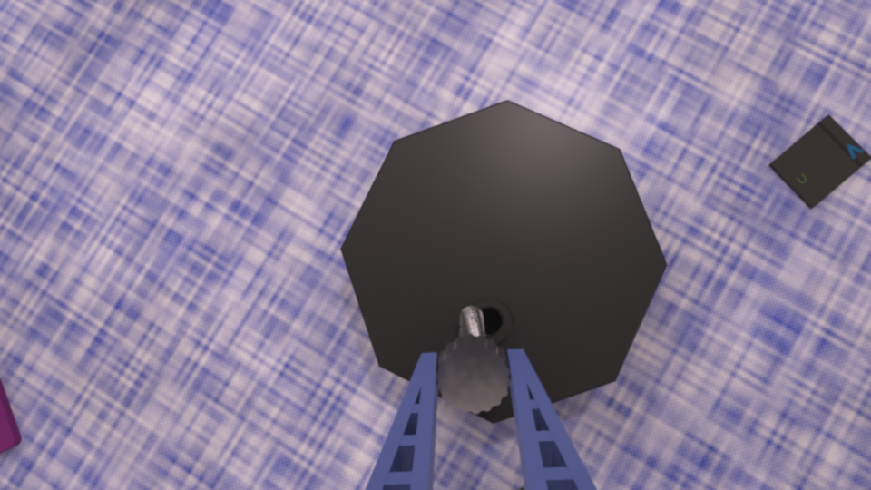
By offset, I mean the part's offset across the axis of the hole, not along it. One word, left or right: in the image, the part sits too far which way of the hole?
left

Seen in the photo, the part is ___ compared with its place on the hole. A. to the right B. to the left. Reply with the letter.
B

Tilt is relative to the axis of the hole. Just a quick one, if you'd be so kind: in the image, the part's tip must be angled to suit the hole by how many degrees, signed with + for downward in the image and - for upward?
+19°

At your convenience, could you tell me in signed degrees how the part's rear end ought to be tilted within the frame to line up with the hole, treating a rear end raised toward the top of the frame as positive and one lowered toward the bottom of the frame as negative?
+19°

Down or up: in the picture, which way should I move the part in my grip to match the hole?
down
